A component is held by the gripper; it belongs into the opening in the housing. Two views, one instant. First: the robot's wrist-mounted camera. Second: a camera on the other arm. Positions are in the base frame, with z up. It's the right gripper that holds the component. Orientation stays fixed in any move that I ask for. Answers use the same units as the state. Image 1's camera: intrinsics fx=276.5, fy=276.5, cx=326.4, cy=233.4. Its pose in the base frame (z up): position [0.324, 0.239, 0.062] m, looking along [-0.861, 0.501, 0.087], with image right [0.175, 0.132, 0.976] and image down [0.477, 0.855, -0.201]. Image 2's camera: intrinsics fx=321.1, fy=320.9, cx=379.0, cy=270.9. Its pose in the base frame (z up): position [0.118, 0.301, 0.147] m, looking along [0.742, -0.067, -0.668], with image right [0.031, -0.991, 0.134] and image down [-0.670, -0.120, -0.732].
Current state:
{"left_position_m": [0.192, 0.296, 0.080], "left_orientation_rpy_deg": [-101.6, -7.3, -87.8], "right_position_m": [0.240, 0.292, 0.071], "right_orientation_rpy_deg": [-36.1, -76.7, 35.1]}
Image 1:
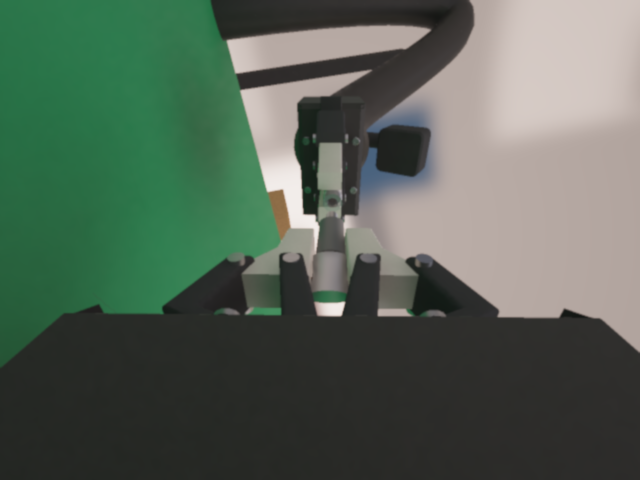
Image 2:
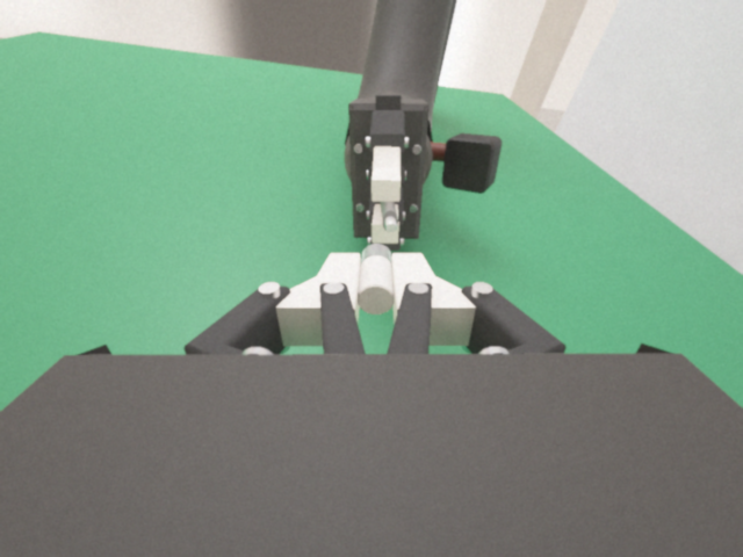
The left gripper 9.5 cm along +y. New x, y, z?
[0.192, 0.391, 0.080]
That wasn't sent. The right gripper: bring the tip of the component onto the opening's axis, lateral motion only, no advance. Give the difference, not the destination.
[0.000, 0.005, -0.001]
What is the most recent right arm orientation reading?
[-36.1, -76.7, 35.1]
